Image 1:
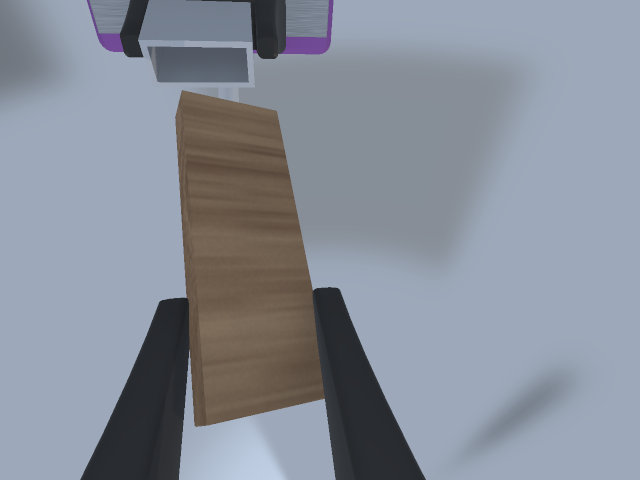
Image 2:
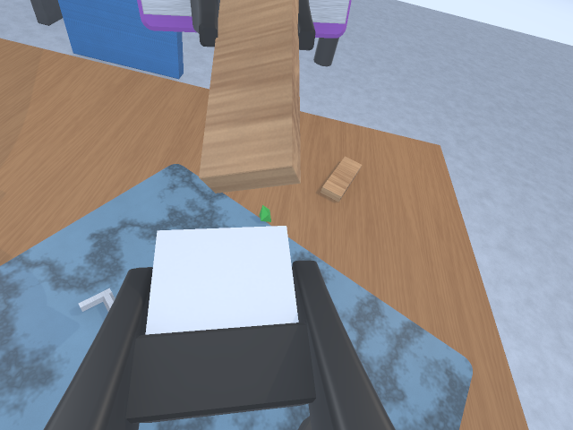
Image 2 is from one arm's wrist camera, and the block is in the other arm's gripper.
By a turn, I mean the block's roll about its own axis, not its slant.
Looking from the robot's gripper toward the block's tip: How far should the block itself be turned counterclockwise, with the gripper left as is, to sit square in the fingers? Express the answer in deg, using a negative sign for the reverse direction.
22
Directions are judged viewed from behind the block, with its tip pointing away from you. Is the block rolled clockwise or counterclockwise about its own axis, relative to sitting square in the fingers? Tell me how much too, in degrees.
clockwise, 22 degrees
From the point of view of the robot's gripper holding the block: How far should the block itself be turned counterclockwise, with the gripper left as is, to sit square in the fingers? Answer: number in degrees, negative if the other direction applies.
22
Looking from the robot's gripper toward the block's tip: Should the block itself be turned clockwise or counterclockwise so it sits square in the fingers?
counterclockwise
